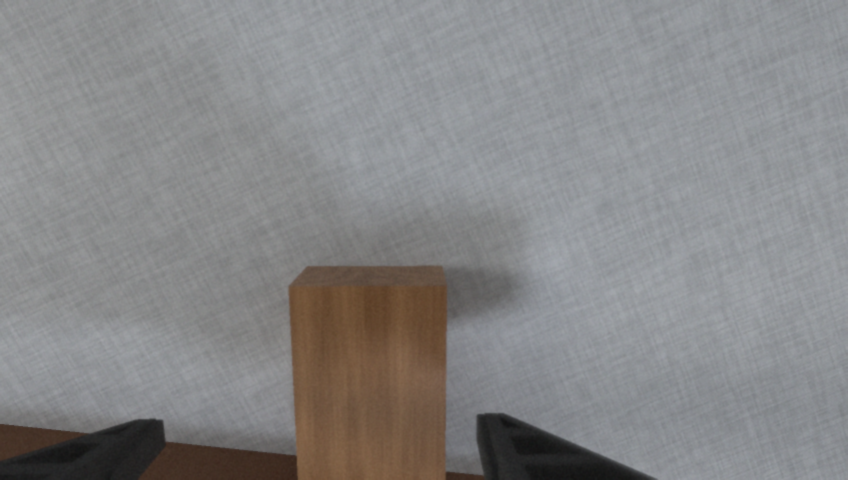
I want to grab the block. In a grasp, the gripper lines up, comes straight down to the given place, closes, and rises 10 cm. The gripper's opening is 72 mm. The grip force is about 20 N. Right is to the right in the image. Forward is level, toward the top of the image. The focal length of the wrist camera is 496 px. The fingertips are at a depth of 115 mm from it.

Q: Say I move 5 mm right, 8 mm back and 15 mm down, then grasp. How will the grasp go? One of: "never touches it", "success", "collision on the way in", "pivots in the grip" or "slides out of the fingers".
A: never touches it
